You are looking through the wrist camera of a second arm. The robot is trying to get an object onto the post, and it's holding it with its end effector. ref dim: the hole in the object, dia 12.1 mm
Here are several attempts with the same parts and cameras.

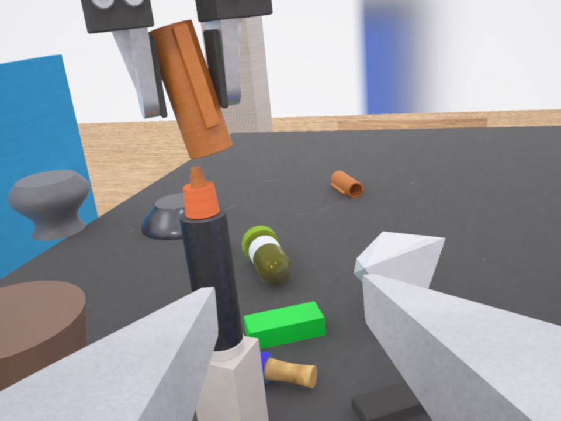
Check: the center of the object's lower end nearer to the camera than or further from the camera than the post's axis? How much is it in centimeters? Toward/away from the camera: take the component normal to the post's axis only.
further, 0.15 cm

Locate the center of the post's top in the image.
(195, 167)

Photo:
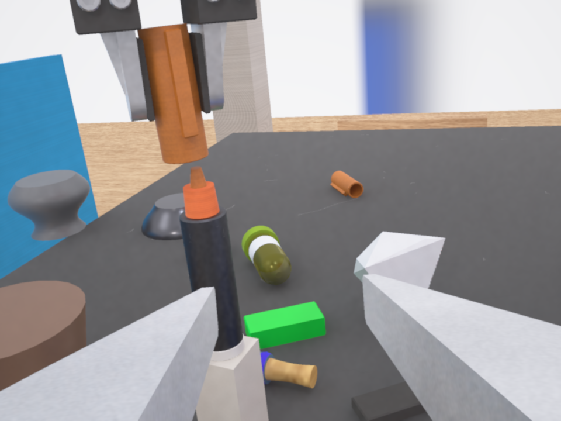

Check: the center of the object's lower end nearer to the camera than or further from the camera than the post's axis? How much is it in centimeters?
nearer, 0.04 cm

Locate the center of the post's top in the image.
(195, 167)

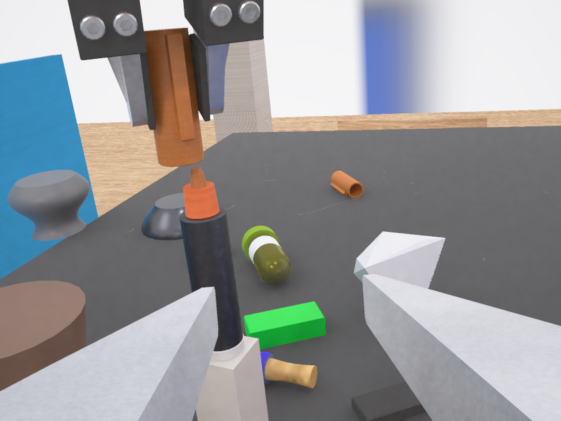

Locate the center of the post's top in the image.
(195, 167)
